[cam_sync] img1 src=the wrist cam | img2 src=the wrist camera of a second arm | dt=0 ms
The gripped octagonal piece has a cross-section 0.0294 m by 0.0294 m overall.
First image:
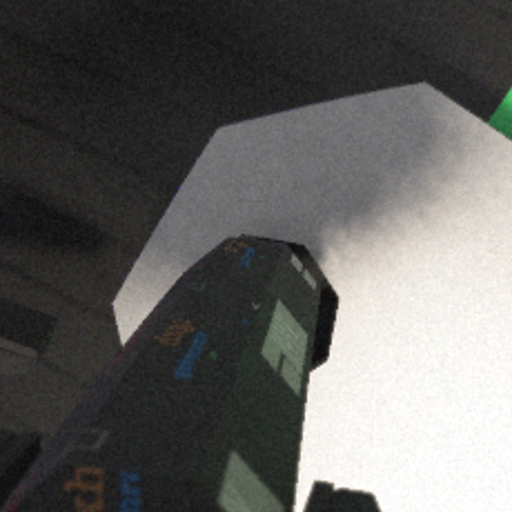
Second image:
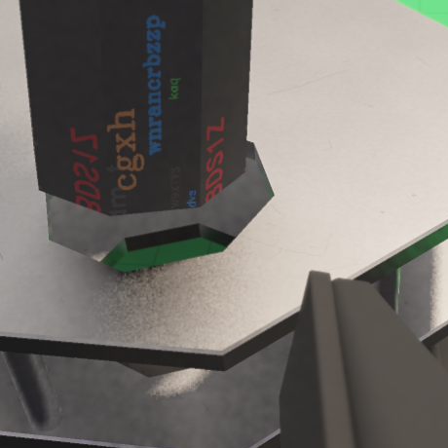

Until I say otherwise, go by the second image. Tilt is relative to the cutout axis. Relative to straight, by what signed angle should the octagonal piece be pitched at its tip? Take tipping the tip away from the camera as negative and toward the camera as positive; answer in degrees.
-8°

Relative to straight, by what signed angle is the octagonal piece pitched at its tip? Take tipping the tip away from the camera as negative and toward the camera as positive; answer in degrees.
+8°

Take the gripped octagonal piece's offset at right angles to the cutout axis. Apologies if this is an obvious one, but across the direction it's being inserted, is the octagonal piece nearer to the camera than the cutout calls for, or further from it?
nearer

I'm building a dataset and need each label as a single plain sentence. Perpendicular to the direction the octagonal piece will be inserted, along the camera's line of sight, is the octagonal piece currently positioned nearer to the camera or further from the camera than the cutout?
It is positioned nearer to the camera.

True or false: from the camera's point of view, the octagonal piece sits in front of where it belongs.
True

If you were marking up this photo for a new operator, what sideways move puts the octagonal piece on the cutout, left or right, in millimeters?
Right, 2 mm

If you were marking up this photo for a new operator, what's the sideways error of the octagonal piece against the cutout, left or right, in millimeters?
Left, 2 mm

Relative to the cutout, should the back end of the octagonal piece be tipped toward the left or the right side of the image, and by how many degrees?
Toward the left side, 8 degrees
